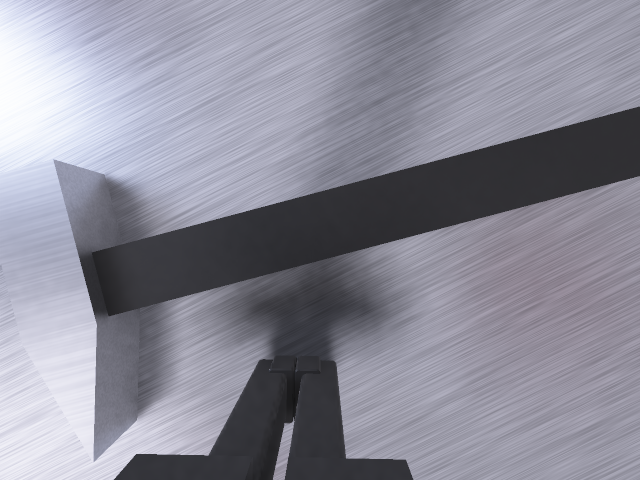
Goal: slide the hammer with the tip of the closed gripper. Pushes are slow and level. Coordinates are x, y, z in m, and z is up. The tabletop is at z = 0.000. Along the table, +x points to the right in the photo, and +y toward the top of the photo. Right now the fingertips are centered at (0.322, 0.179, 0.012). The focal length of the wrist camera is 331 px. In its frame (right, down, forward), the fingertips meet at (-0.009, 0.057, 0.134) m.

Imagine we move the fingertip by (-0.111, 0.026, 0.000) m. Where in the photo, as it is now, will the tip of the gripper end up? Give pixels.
(26, 314)

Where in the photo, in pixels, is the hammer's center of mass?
(111, 273)

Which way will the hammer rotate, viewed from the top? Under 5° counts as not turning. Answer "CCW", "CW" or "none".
CW

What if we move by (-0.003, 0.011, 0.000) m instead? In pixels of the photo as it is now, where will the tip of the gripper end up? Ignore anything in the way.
(290, 351)

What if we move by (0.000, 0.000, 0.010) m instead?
(295, 390)

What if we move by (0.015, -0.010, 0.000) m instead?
(333, 404)

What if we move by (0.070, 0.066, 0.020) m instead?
(495, 213)

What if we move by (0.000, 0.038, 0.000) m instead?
(297, 285)
